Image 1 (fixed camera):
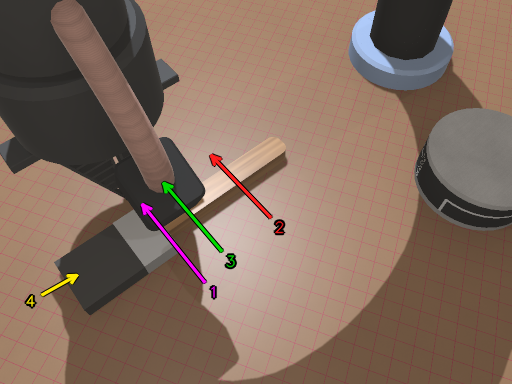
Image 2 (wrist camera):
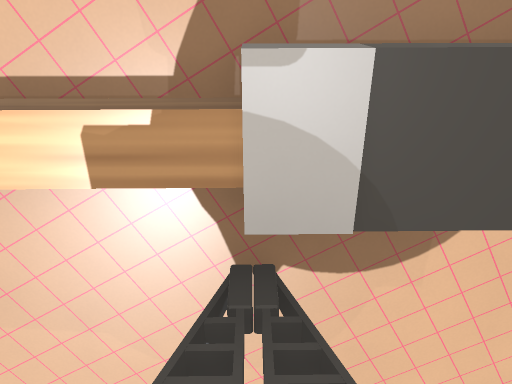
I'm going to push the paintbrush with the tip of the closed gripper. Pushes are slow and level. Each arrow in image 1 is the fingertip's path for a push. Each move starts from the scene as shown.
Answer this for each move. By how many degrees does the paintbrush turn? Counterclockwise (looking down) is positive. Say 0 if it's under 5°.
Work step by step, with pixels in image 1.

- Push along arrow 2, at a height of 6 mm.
Center of mass: (166, 224)
Path: (270, 217) to (211, 155)
Looking along the push, its line passes 61 mm right of the center of mass.
Pushing on the right turns it counterclockwise.
Answer: 23

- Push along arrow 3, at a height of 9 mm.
Center of mass: (166, 224)
Path: (221, 250) to (163, 183)
Looking along the push, its line passes 17 mm right of the center of mass.
Pushing on the right turns it counterclockwise.
Answer: 29
